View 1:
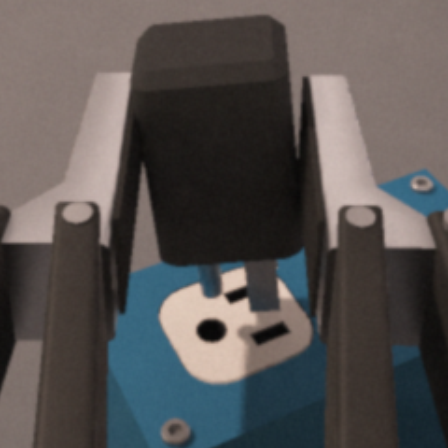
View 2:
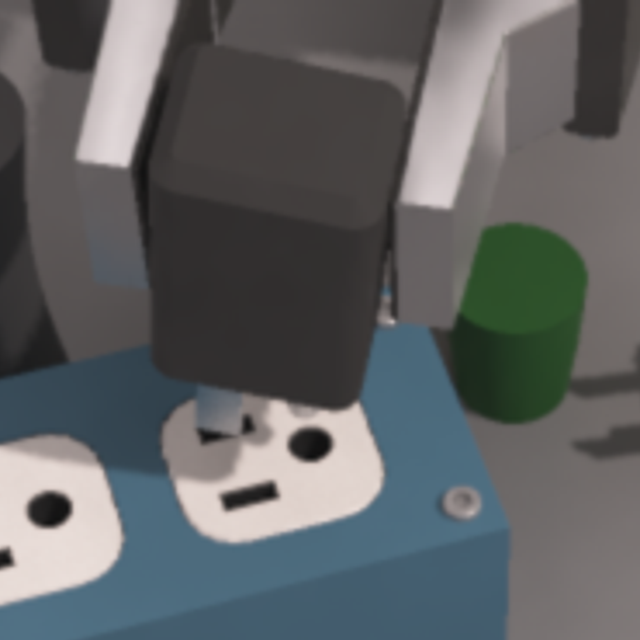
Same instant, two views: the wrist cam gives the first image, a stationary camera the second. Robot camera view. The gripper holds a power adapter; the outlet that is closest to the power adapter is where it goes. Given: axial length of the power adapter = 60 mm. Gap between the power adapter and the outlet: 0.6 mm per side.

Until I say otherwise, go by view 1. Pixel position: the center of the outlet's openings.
(235, 320)

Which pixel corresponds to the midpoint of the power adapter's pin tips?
(240, 290)

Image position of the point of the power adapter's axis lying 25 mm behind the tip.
(228, 195)

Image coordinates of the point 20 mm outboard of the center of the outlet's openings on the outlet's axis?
(237, 254)

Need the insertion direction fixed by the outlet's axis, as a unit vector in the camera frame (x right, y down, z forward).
[-0.01, 0.85, 0.53]

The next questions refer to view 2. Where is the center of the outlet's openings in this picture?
(271, 453)

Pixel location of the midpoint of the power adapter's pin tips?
(263, 398)

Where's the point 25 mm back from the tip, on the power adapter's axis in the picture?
(269, 293)

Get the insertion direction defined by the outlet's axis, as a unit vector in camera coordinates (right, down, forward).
[-0.03, 0.49, 0.87]

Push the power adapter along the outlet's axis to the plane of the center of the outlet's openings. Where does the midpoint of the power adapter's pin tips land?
(268, 446)

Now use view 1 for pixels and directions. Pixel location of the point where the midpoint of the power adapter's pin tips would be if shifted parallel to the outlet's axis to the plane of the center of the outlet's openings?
(239, 325)

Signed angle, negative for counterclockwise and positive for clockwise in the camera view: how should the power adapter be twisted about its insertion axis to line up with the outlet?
-27°

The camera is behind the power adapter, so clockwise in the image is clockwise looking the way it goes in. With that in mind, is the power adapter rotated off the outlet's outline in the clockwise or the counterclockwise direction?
It's rotated off in the clockwise direction.

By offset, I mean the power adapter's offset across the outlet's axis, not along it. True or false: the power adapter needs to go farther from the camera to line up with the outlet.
True

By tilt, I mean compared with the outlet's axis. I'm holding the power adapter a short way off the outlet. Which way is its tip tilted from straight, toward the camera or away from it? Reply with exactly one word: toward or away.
toward

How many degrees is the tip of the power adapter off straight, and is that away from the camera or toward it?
5°, toward the camera

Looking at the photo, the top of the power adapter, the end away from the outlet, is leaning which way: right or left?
left

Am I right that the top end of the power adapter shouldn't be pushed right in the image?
No

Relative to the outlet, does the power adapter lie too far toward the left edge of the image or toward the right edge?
It lies too far toward the right edge.

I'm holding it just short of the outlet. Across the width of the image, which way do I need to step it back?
To the left.

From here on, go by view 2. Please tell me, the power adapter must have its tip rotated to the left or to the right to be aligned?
To the right.

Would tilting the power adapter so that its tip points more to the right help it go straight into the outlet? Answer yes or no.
yes
